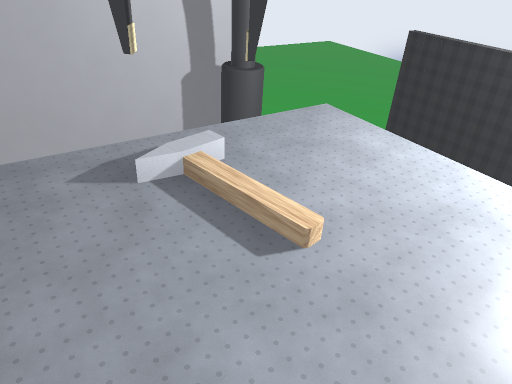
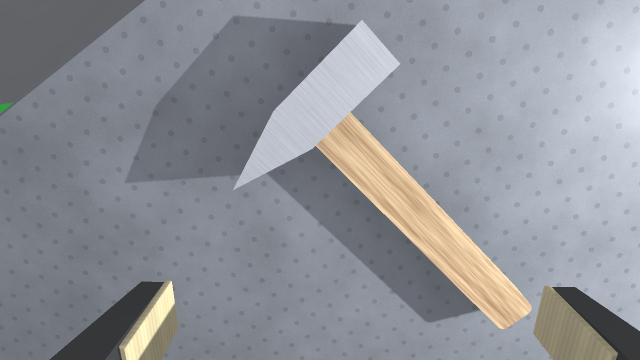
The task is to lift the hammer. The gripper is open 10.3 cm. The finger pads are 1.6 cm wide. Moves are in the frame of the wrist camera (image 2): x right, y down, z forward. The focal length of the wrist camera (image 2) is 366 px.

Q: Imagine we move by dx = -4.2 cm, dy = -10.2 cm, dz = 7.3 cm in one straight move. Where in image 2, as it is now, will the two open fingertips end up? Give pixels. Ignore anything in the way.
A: (149, 43) and (361, 45)

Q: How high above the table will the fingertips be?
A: 3.7 cm

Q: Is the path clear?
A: Yes

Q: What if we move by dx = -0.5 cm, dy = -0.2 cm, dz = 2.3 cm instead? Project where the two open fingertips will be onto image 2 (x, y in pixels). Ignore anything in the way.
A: (187, 274) and (483, 278)

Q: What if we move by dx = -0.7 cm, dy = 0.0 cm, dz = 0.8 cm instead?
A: (163, 295) and (498, 299)

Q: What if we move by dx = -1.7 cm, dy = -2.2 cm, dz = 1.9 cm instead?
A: (148, 221) and (452, 225)

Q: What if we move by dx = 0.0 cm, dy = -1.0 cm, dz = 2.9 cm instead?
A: (207, 250) and (490, 254)
